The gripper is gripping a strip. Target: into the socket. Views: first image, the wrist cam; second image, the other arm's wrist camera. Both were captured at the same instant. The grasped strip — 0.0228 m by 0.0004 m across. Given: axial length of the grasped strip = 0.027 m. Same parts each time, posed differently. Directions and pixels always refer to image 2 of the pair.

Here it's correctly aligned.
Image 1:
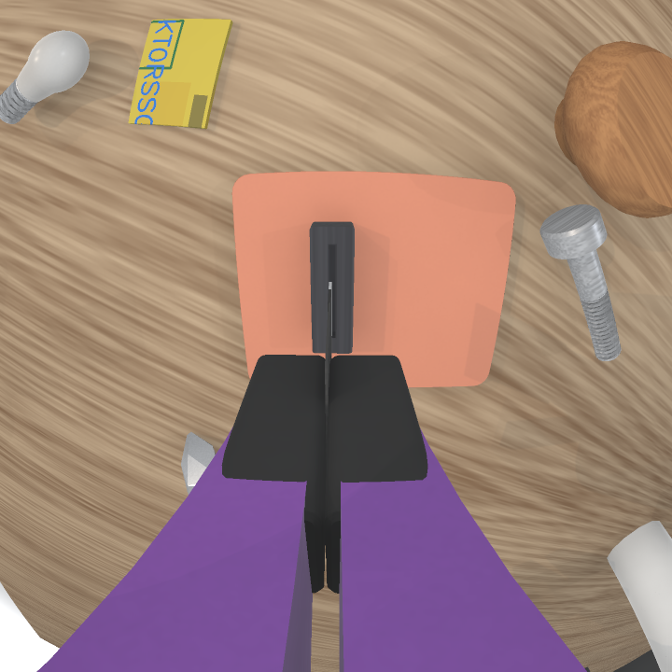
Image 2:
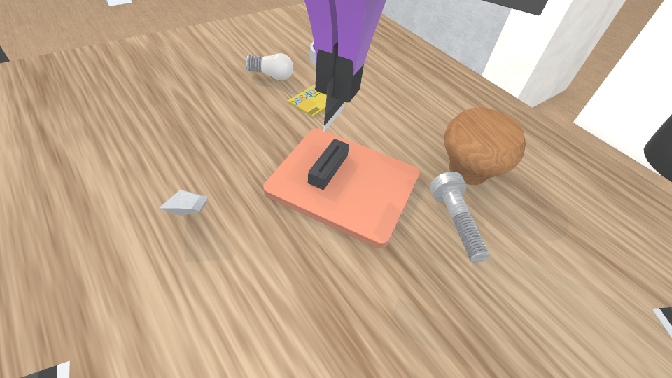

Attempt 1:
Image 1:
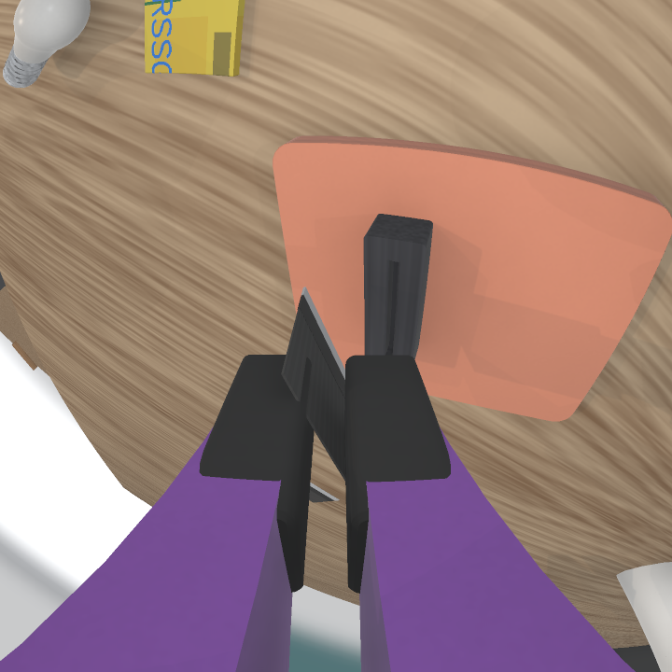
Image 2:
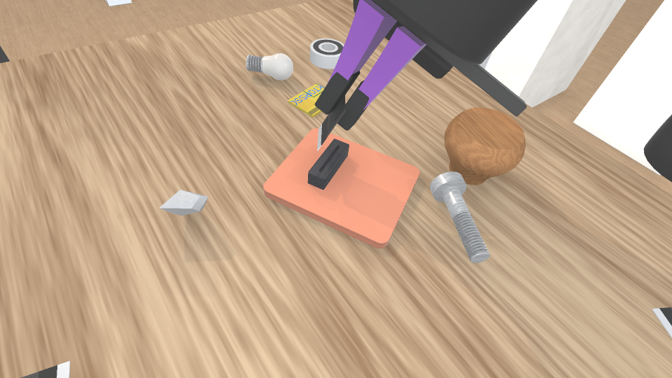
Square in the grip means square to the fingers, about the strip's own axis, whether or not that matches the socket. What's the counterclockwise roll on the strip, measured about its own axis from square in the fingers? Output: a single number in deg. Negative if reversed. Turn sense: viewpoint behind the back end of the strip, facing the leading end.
23.1
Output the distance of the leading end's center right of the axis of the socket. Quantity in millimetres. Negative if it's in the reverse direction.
-7.4
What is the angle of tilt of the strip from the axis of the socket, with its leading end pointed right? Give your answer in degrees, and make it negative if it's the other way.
-26.4
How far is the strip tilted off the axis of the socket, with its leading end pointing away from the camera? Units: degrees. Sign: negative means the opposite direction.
-10.7
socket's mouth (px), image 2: (329, 157)
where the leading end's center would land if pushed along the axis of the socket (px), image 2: (317, 152)

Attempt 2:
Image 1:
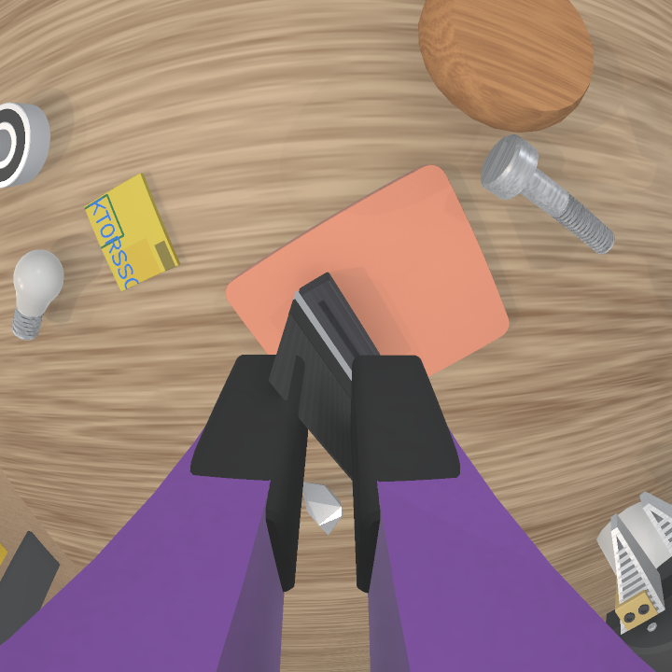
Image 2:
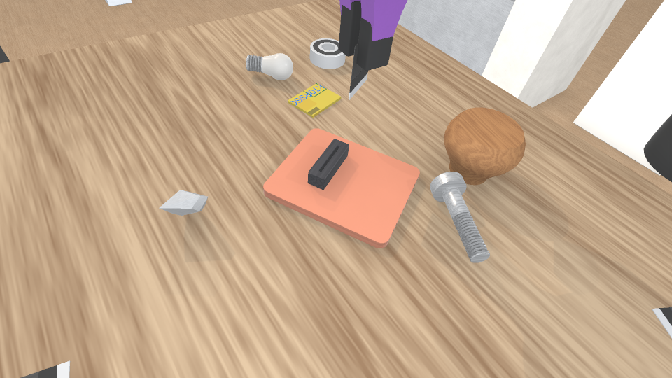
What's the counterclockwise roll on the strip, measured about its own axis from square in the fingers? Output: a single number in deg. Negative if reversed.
31.2
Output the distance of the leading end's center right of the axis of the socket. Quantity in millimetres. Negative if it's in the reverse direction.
10.2
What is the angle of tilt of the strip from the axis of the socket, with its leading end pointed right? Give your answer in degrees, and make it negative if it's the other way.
1.5
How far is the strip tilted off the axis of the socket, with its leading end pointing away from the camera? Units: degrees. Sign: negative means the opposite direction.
-1.9
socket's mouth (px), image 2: (329, 157)
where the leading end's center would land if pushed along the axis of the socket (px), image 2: (349, 144)

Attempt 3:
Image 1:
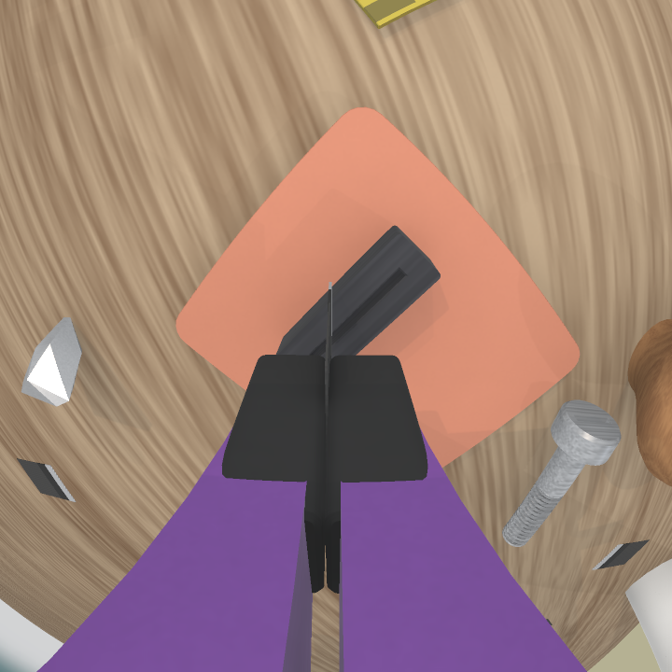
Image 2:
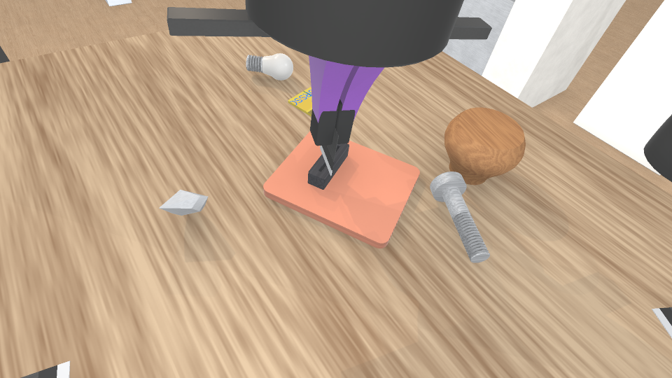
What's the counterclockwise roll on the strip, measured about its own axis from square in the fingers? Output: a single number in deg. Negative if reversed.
0.0
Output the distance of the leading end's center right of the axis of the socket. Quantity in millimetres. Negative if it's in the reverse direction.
-2.2
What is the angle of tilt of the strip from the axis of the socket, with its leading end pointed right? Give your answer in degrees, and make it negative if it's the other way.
-2.8
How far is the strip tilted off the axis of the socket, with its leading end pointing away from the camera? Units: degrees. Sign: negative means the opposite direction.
-2.4
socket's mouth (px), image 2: (329, 157)
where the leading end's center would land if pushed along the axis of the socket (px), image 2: (325, 163)

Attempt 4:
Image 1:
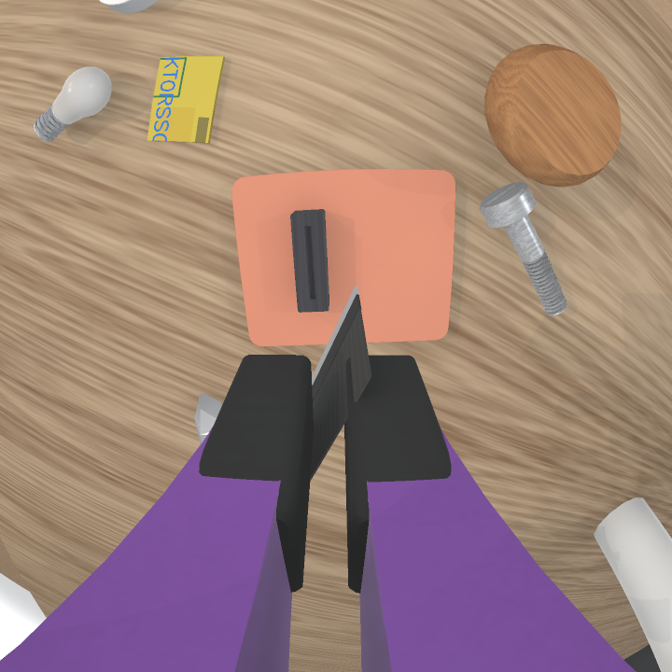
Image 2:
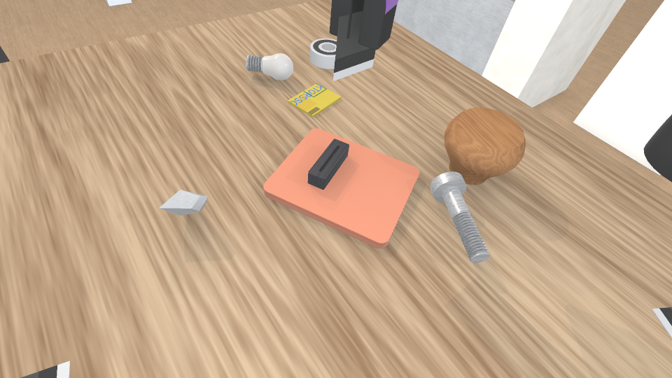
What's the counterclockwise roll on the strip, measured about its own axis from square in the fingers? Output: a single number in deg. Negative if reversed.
-23.4
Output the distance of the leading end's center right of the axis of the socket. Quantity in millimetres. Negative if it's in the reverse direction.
6.5
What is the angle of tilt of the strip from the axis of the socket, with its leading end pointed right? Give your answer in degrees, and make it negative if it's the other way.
0.2
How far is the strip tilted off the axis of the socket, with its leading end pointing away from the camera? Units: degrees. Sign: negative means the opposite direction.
0.6
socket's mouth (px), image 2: (329, 157)
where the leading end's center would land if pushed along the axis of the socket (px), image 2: (340, 162)
